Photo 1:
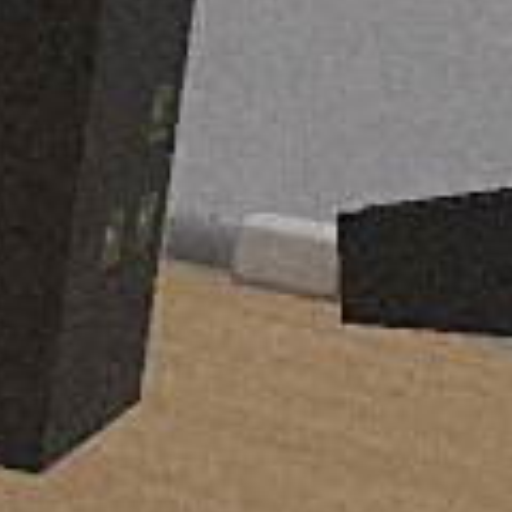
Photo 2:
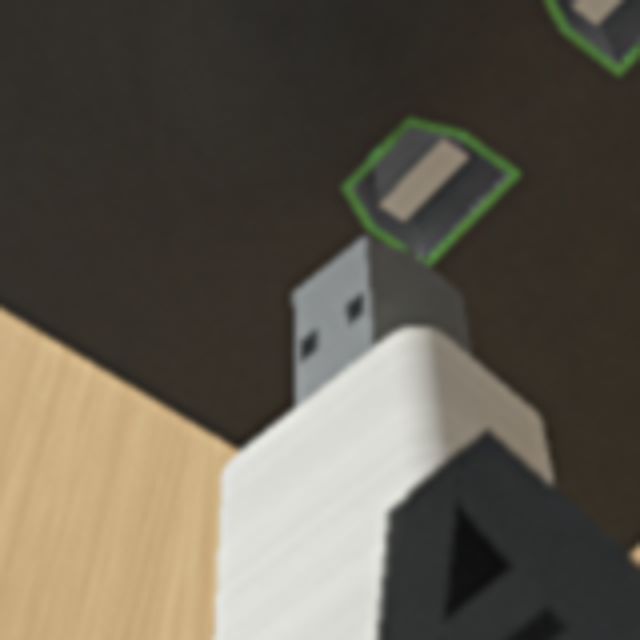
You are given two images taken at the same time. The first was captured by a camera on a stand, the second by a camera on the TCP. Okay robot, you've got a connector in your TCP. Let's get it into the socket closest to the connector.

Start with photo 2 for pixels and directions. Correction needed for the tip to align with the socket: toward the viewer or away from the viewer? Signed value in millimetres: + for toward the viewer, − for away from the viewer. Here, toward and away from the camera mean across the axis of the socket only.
-0.6

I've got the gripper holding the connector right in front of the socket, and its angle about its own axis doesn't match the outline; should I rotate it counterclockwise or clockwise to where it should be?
Rotate it 6° counterclockwise.

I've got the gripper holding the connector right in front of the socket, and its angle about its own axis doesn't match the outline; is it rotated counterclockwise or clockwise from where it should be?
It's rotated 6° clockwise from where it should be.
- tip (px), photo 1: (175,233)
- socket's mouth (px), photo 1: (113,238)
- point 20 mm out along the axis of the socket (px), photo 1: (232,261)
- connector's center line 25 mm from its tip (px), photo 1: (325,263)
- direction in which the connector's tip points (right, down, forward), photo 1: [-0.95, -0.18, 0.26]
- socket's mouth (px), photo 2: (424,187)
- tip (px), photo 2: (371,296)
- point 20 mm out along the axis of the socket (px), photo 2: (465,395)
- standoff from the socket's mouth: 10.9 mm
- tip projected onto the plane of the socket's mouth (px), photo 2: (358,191)
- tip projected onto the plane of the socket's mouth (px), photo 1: (110,221)
